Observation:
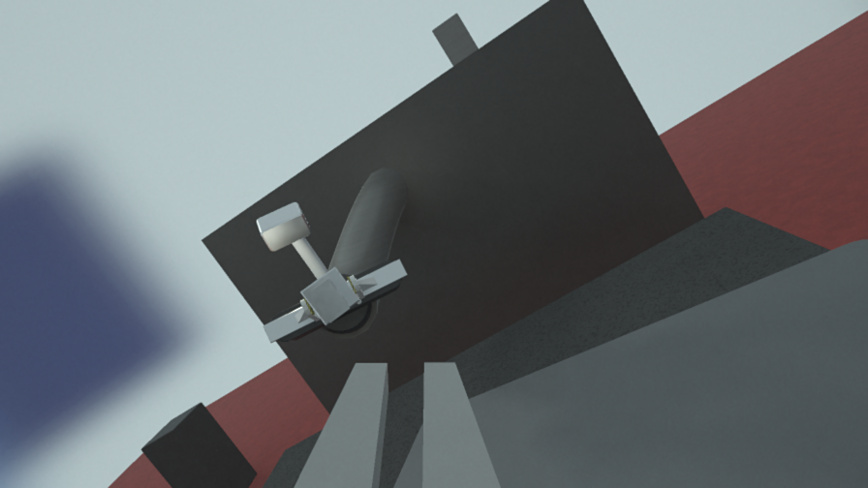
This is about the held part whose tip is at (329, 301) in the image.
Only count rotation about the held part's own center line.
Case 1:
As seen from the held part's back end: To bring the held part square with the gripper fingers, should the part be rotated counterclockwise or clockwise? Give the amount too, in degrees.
10.5° counterclockwise
